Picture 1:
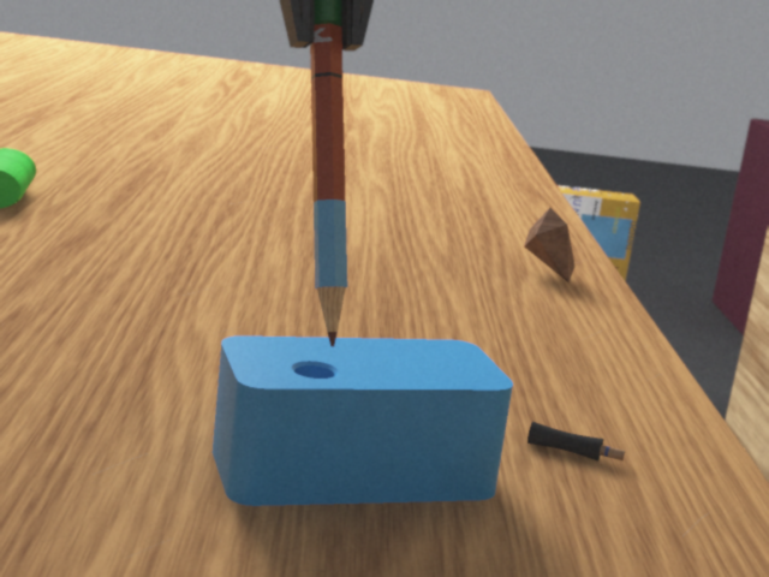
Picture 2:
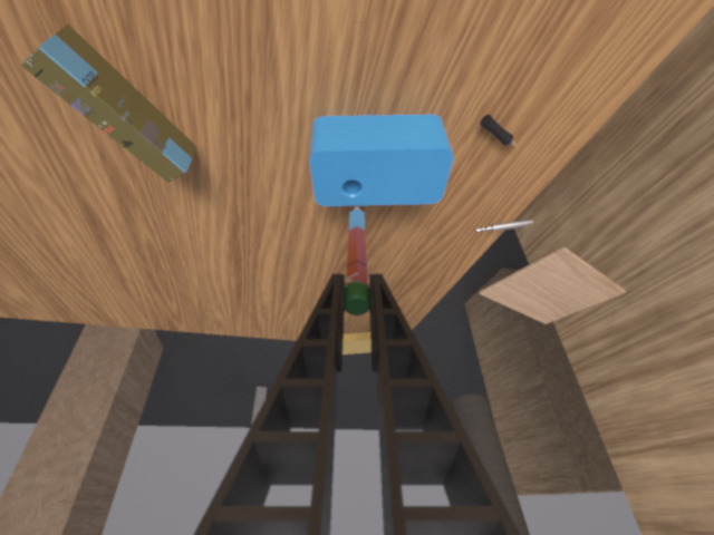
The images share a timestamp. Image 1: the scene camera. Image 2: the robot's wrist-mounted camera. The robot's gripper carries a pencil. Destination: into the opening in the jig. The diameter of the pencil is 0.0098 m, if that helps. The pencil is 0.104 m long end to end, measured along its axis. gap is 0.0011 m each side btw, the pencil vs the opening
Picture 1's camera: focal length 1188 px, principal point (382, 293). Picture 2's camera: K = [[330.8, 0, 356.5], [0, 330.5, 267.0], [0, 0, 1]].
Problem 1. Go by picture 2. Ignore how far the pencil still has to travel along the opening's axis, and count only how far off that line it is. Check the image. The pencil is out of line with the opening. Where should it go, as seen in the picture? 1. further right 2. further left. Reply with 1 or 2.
2
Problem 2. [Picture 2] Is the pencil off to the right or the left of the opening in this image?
The right
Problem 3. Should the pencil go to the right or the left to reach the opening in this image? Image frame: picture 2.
The left
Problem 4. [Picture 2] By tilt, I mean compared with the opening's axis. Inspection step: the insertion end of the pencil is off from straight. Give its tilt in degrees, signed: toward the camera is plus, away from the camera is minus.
-24°
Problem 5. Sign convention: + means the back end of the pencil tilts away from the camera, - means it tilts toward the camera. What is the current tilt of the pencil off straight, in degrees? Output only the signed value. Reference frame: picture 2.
-24
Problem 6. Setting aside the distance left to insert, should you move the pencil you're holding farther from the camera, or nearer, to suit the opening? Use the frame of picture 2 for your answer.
Nearer
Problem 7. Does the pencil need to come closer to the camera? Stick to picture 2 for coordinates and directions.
Yes.
